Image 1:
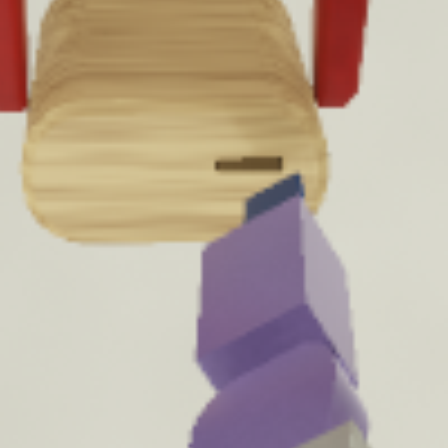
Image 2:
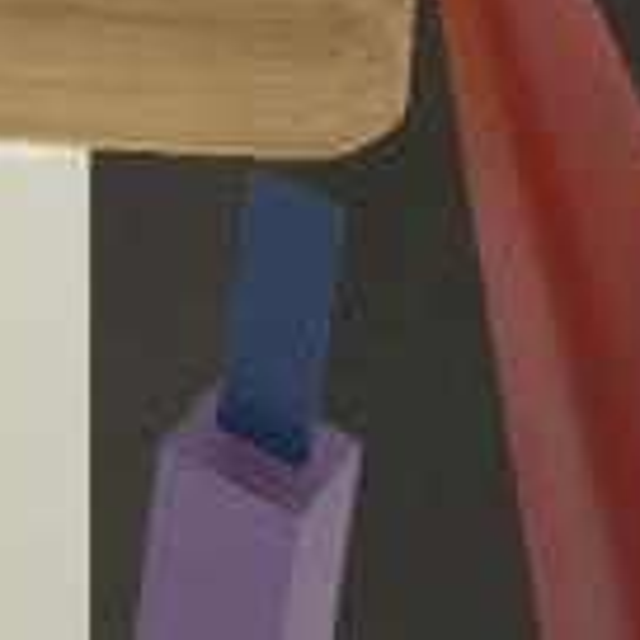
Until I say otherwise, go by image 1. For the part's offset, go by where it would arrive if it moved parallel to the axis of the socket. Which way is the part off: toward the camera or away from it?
Away from the camera, 0.7 mm.

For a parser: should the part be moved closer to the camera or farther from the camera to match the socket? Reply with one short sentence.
It should be moved closer to the camera.

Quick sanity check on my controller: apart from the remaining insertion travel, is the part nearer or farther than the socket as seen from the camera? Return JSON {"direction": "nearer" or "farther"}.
{"direction": "farther"}

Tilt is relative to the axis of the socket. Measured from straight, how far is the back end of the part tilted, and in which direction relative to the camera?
2°, toward the camera

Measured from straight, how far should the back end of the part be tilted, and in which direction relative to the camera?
2°, away from the camera

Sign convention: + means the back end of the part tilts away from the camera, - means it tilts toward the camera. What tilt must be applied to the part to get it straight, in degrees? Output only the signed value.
+2

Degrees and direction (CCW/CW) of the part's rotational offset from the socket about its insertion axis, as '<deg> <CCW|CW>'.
30 CCW

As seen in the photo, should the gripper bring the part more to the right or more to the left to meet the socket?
It should bring it more to the left.

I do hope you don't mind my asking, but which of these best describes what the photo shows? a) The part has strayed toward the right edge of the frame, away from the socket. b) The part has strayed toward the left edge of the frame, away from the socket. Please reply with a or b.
a

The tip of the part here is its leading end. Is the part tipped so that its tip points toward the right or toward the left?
Its tip points toward the right.

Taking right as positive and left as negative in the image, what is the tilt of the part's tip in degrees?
3°

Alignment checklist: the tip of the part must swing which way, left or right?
left
